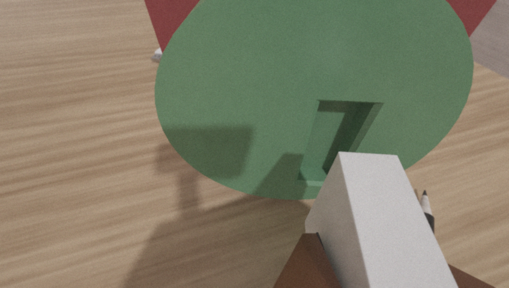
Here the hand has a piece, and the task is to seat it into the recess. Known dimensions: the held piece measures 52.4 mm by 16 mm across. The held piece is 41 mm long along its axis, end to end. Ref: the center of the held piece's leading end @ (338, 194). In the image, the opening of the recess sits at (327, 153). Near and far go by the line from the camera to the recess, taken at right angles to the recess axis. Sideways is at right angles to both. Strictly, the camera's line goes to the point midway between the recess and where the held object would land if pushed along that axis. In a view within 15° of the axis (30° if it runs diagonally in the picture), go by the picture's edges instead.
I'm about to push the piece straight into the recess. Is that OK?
Not yet. Move the piece 3.7 mm away from the viewer. Then push it straight in.
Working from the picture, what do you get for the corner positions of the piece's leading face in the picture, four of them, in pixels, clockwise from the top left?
(340, 151), (391, 154), (337, 221), (306, 219)
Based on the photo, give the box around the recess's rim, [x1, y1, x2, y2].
[297, 104, 376, 185]
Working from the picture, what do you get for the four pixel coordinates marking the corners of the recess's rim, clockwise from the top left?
(320, 104), (376, 106), (332, 185), (297, 182)
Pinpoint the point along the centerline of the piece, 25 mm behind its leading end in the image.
(353, 270)
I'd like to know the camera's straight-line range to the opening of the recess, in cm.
10.3 cm
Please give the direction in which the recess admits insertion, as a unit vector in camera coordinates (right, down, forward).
[0.08, -0.76, 0.65]
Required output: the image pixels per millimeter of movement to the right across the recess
2.3
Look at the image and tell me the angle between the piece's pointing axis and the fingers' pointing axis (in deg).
27°
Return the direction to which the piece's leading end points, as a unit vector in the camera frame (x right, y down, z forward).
[0.08, -0.75, 0.65]
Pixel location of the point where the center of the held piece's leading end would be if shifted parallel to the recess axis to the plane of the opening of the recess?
(329, 148)
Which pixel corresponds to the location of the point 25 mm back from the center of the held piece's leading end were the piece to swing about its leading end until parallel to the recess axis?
(353, 270)
